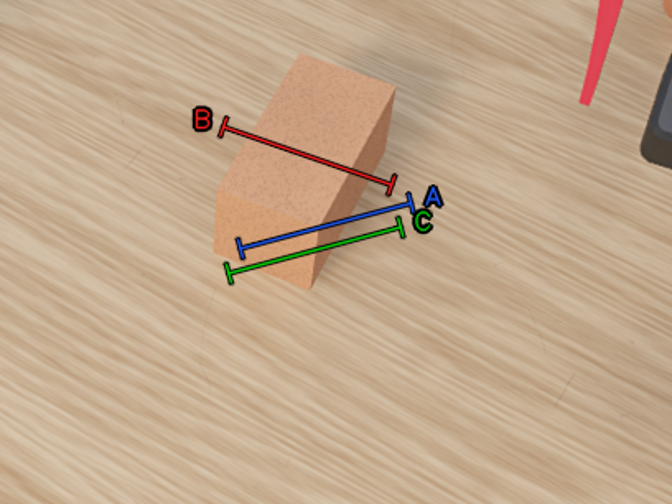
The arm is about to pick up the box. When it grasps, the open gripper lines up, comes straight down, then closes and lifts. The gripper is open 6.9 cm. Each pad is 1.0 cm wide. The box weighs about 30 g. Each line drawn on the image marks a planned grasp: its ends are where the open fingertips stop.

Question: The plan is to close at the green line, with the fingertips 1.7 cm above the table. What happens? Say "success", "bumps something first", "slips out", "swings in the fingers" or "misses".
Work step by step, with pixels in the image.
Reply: Open fingertips: (228, 273) and (400, 227)
Way in: clear.
The fingers overlap it by 2.1 cm from their tips.
They meet a corner or a slope.
That's too steep for friction to hold.
Answer: slips out
